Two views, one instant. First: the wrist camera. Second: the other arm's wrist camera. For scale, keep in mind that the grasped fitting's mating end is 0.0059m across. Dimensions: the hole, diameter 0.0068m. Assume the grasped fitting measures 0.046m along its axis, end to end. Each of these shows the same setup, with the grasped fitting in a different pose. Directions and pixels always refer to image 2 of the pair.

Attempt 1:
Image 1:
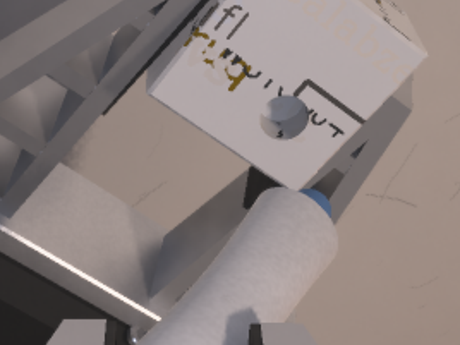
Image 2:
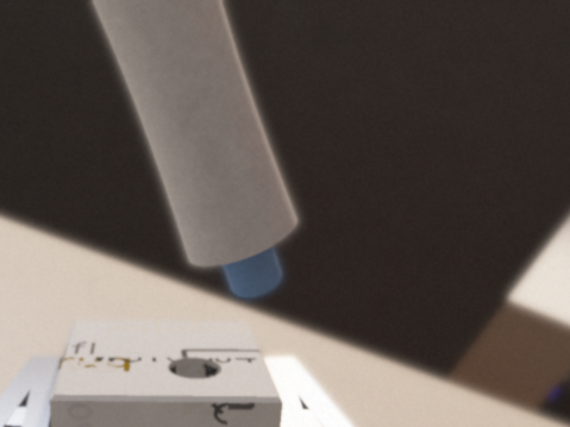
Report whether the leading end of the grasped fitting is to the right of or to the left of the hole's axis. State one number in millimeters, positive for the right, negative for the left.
7
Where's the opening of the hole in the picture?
(194, 367)

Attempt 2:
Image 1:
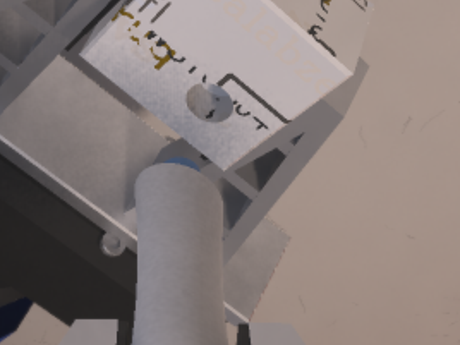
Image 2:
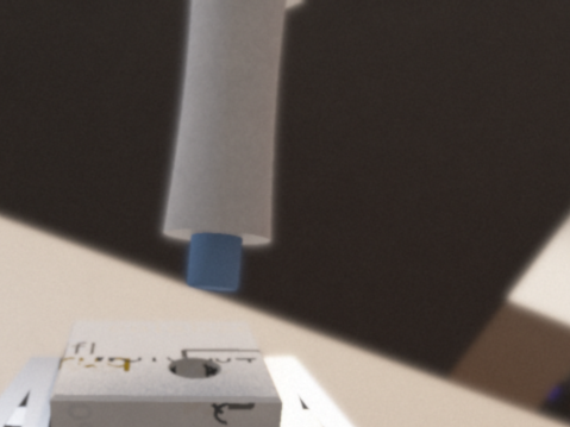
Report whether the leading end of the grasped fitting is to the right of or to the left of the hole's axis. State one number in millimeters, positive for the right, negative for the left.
2
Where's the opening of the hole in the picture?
(194, 367)

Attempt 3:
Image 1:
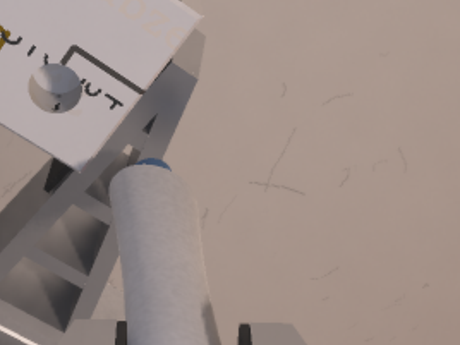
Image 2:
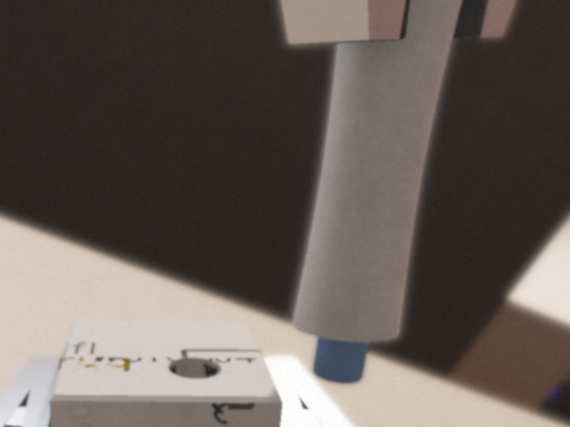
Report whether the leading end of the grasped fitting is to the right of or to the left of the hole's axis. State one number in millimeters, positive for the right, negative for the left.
17
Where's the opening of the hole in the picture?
(194, 367)

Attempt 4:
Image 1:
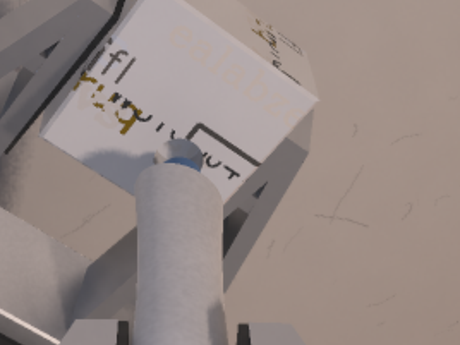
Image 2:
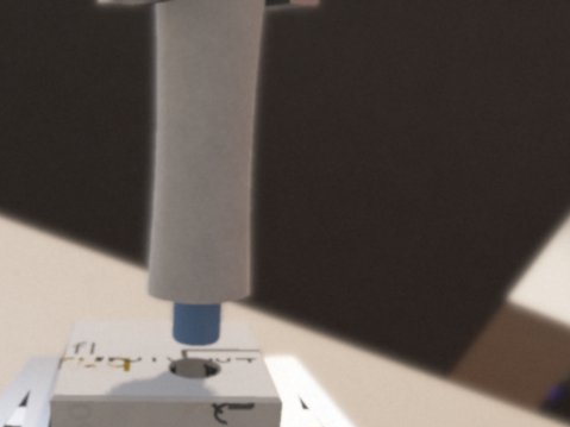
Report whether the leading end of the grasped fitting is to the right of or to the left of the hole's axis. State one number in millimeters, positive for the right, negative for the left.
0
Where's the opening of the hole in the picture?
(194, 367)

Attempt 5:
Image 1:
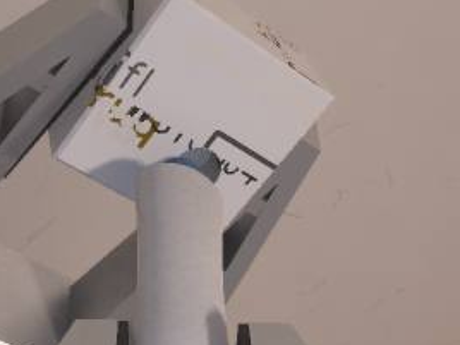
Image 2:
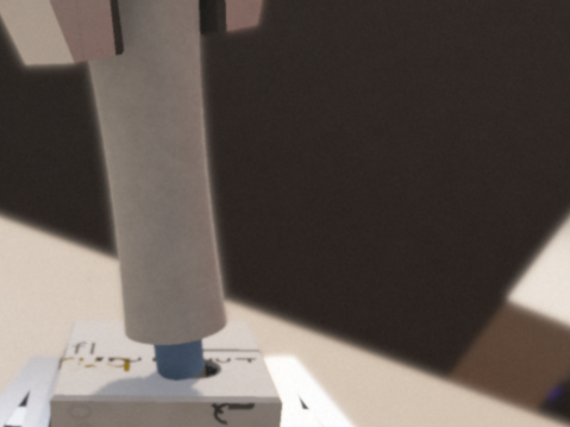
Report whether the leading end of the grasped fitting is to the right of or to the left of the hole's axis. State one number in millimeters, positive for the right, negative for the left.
-2
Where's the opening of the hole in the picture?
(194, 367)
